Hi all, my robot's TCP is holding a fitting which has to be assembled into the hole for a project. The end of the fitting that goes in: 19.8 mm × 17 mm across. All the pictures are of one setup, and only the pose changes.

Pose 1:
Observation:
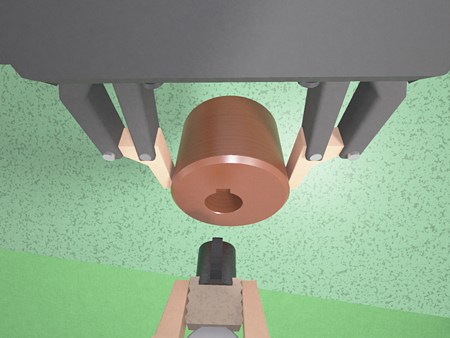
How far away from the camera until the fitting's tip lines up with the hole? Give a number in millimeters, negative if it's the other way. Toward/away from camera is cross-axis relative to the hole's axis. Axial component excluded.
-5

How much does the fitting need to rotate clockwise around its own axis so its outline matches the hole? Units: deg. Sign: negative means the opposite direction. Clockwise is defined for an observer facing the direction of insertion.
-3

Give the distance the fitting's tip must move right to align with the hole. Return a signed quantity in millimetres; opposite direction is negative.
2
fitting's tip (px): (217, 249)
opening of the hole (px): (223, 203)
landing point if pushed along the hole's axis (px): (218, 209)
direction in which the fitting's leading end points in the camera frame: [0.02, -0.70, 0.71]

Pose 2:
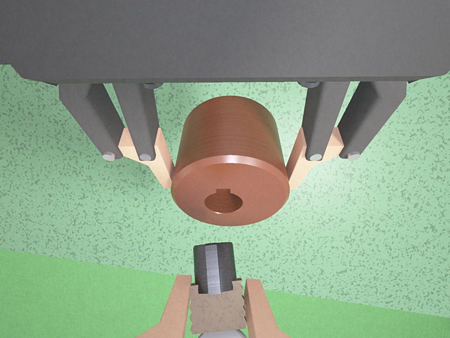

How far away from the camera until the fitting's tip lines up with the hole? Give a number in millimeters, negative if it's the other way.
3

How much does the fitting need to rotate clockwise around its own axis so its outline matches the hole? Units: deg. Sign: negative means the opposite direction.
2

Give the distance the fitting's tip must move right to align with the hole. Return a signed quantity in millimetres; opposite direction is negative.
4
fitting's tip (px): (212, 244)
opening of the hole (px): (223, 203)
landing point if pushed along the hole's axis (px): (215, 199)
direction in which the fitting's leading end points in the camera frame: [-0.10, -0.93, 0.35]

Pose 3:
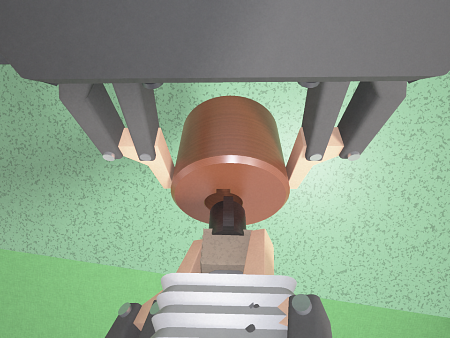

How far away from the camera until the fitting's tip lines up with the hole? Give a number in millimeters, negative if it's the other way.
1

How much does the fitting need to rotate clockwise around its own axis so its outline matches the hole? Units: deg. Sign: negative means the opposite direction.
-2

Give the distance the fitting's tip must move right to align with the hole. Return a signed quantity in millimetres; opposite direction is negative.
-2
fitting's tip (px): (227, 212)
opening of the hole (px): (223, 203)
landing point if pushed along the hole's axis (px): (227, 203)
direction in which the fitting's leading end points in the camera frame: [0.01, -0.60, 0.80]

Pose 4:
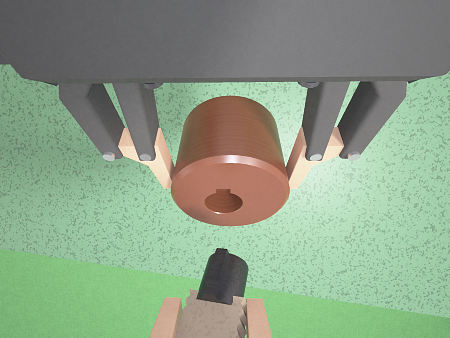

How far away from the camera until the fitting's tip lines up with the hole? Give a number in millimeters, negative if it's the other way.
2

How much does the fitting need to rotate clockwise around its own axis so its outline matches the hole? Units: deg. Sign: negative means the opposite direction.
14

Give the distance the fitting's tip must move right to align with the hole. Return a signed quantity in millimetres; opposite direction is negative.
-3
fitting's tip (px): (228, 263)
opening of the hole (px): (223, 203)
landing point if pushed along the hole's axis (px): (228, 202)
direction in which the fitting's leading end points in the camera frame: [0.24, -0.63, 0.74]

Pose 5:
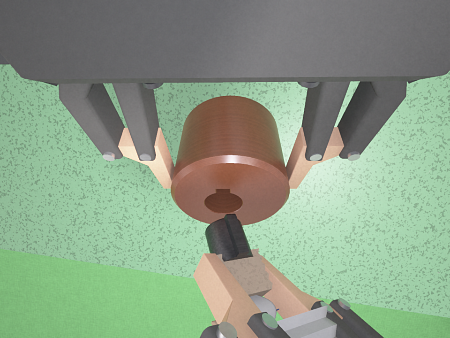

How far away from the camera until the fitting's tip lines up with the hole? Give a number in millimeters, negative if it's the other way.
2

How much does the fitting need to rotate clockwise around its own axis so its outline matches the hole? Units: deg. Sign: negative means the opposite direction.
-20

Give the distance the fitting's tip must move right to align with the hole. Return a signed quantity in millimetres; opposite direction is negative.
0
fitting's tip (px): (222, 227)
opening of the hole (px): (223, 203)
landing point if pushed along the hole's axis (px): (223, 201)
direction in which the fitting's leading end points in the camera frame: [-0.28, -0.73, 0.63]

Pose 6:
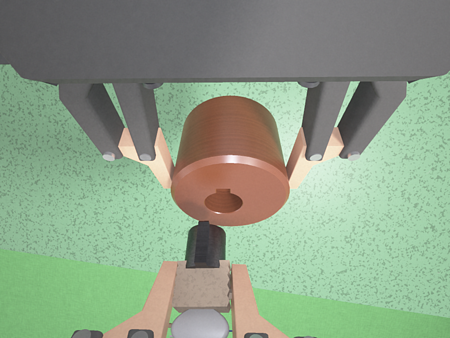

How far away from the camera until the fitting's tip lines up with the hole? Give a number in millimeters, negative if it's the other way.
1

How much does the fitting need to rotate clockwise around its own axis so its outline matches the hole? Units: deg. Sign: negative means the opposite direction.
4

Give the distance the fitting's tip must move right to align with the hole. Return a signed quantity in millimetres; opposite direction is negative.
7
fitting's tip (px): (207, 232)
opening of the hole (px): (223, 203)
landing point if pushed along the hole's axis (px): (209, 202)
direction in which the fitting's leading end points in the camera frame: [0.01, -0.74, 0.67]

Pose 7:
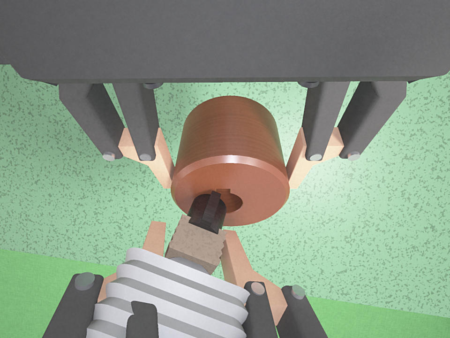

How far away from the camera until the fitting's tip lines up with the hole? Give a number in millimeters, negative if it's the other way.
1

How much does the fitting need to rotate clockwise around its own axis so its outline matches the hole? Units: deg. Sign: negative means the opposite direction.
-20

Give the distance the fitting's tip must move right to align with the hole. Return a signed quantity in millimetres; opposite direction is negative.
7
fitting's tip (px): (210, 206)
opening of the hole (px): (223, 203)
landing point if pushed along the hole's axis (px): (210, 201)
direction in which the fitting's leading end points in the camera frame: [0.21, -0.60, 0.77]

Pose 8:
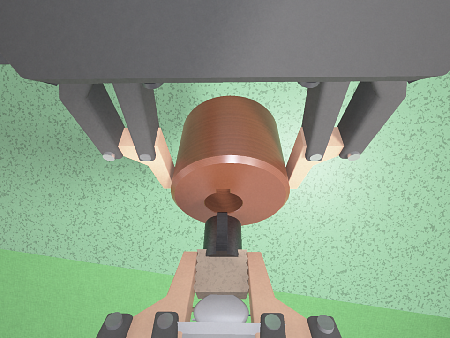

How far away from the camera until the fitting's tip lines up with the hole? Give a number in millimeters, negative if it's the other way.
0

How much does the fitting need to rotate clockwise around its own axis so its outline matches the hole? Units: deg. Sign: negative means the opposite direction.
0

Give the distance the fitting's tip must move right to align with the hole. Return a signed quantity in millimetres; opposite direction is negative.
0
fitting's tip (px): (223, 223)
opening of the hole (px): (223, 203)
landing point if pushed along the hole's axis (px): (223, 203)
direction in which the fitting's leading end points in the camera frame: [0.01, -0.75, 0.66]
